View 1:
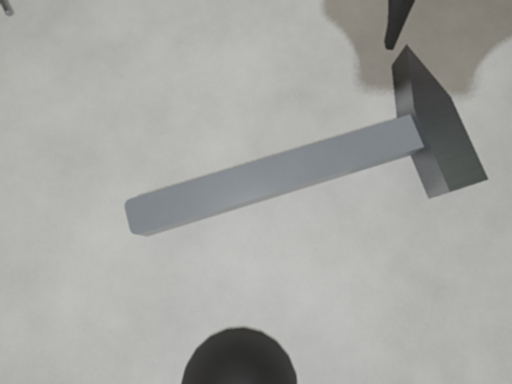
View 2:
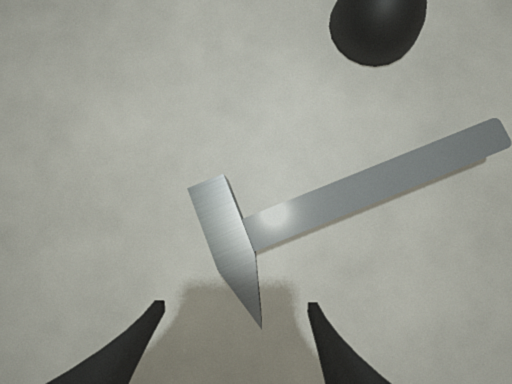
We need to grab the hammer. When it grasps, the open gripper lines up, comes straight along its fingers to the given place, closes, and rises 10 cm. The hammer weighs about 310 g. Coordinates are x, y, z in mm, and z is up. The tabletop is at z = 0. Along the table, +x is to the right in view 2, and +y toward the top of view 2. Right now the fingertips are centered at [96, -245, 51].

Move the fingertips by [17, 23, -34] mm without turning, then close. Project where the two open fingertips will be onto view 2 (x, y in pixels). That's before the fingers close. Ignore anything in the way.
[219, 242] and [324, 243]

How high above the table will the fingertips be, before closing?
17 mm

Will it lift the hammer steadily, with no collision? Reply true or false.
false

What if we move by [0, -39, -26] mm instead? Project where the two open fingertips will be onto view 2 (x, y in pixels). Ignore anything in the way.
[182, 362] and [298, 364]

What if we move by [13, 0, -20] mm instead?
[206, 290] and [324, 291]
